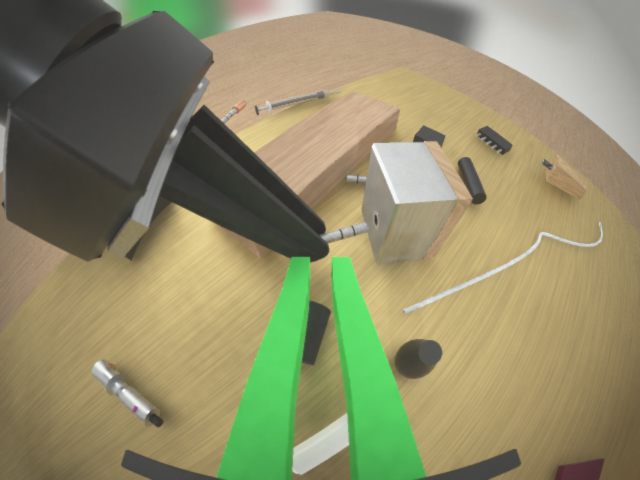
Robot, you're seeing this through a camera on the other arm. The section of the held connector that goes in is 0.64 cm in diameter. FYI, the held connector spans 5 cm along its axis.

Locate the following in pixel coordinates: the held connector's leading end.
(367, 226)

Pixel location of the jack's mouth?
(375, 220)

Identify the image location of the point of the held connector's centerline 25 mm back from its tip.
(327, 238)

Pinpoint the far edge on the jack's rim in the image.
(374, 220)

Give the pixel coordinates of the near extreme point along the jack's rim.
(377, 219)

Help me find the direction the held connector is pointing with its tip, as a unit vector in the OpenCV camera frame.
[0.95, -0.27, 0.16]

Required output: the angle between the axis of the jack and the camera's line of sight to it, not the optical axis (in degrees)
74°

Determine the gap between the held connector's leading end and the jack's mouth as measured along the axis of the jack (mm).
6 mm

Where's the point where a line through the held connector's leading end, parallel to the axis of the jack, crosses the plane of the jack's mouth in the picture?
(376, 225)

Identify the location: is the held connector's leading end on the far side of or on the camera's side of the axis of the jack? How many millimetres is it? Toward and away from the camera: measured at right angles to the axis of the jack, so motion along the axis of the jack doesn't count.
0 mm

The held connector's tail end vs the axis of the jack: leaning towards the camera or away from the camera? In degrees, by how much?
towards, 6°
